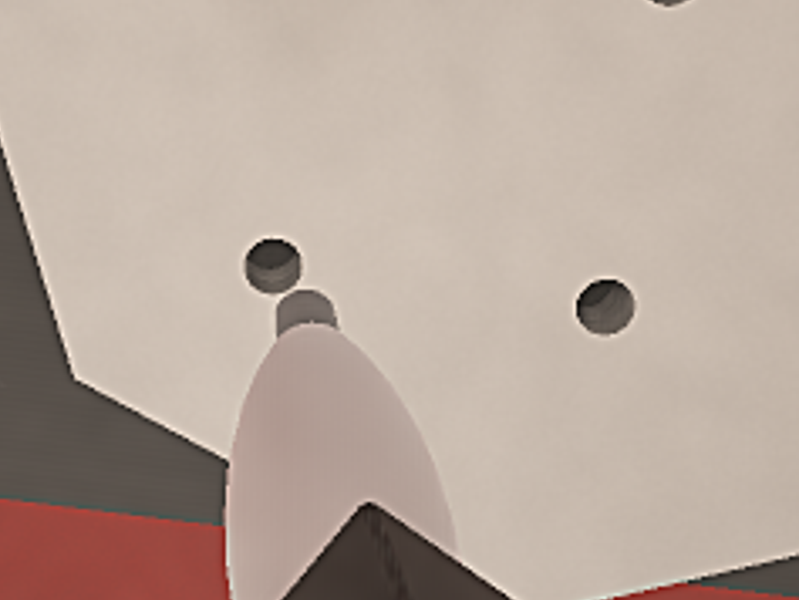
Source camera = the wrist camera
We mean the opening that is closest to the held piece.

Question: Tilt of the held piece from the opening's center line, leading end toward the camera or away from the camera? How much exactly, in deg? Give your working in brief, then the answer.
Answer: Leading end at (304, 316)
20 mm back along its center line: (325, 452)
If it were straight, that would be at (324, 425)
The difference has a component of 27.5 px away from the camera
At about 14.86 px/mm, that's 27.5 / 14.86 = 1.9 mm
Its tail end leans asin(1.9 / 20) = 5° that way, so its leading end points toward the camera
Answer: 5° toward

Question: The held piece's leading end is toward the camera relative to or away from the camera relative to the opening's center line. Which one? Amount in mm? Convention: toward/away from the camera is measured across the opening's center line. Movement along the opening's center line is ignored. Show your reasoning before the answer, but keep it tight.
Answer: Leading end at (304, 316), opening at (273, 266)
Gap along the axis ≈ 20.7 mm
Pushed straight in, it lands at (290, 237)
Its miss has a component of 26.2 px toward the camera
Scale that way ≈ 10.66 px/mm
Offset = 26.2 / 10.66 = 2.5 mm
Answer: 2.5 mm toward
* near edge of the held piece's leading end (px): (300, 288)
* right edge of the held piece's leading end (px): (335, 311)
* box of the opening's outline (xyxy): [243, 238, 302, 294]
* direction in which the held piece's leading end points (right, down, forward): [0.03, -0.31, 0.95]
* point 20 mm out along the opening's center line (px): (284, 346)
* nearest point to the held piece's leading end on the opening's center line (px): (284, 350)
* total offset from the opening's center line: 3.1 mm
